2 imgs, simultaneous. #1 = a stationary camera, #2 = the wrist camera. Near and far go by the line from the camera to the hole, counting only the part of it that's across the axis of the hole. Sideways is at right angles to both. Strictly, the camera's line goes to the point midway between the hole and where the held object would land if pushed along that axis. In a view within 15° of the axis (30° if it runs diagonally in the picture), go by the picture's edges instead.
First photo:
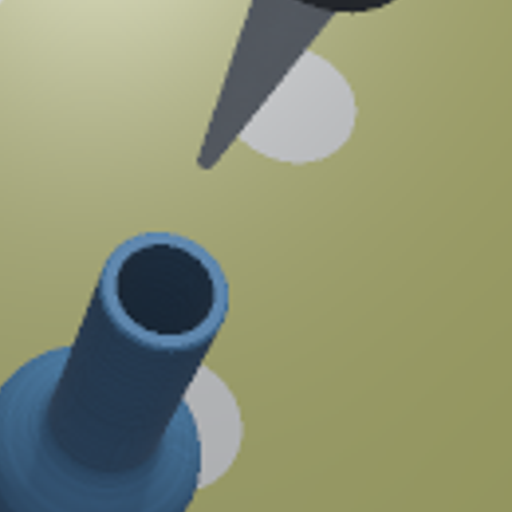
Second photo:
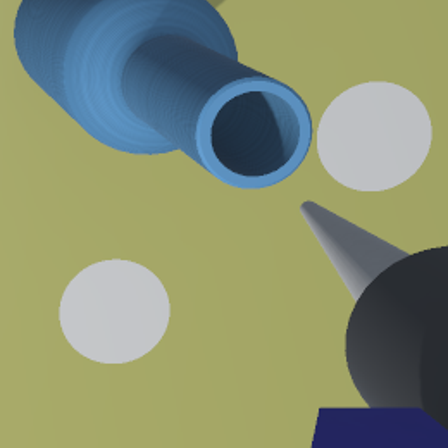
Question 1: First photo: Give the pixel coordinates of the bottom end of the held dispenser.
(205, 162)

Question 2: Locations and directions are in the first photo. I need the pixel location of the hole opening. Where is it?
(165, 289)

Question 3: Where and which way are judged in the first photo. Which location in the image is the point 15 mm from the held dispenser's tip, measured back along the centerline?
(253, 74)

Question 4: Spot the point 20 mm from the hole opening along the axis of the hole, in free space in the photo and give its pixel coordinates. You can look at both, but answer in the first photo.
(206, 199)

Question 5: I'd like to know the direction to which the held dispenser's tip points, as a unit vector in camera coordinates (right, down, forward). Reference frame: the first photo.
[-0.15, 0.52, 0.84]

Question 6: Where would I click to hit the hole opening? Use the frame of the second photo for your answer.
(255, 134)

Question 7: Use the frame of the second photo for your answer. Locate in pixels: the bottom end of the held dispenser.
(308, 208)

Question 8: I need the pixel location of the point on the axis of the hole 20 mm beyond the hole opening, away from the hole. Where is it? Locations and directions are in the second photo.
(325, 177)

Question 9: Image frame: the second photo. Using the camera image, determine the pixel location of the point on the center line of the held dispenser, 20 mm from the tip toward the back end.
(379, 274)

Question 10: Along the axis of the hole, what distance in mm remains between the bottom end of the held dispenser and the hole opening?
20.8 mm

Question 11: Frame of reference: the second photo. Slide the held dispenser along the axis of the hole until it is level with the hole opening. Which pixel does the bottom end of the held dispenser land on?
(237, 159)

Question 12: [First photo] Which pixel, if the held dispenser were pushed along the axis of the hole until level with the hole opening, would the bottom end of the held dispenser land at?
(163, 257)

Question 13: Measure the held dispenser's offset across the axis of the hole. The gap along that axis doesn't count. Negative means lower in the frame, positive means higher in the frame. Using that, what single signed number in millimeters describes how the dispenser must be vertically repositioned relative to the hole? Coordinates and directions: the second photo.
+3.1 mm

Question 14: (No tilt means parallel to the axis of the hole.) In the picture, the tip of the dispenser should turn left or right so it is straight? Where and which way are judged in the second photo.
left

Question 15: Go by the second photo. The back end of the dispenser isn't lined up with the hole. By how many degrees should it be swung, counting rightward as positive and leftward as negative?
+5°

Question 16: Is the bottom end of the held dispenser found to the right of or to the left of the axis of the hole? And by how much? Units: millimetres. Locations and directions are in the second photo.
1.8 mm left

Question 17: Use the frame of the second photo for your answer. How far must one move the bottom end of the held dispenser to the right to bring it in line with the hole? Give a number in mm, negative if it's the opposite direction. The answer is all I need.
1.8
